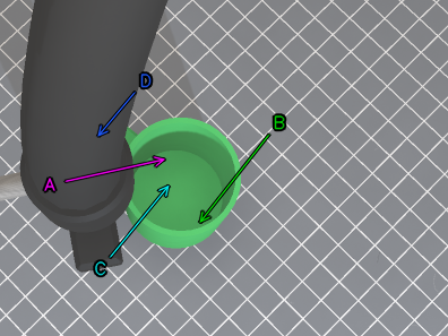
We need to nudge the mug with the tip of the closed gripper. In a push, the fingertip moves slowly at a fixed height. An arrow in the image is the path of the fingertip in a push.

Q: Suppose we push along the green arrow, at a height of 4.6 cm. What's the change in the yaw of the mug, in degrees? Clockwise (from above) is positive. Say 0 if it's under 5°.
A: 46
